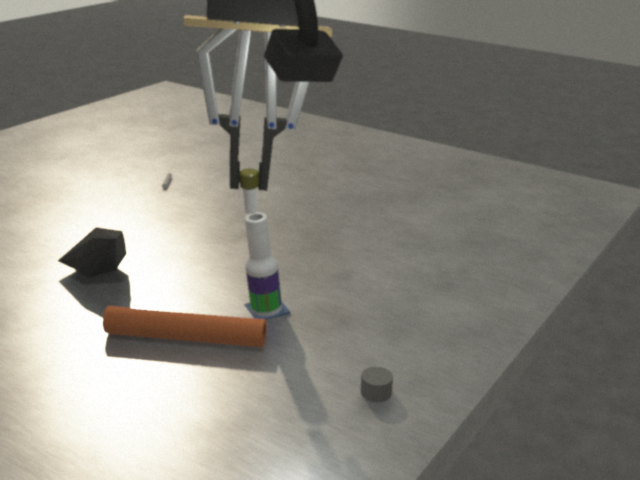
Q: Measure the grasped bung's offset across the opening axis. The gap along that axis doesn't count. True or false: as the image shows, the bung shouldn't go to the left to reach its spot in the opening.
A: True

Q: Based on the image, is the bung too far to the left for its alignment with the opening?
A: Yes

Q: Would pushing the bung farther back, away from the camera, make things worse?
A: No

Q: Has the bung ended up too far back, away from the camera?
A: No

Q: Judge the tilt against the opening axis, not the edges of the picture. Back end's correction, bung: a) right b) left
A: b

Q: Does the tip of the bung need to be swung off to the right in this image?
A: Yes.

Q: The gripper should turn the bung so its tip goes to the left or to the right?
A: So the tip goes to the right.
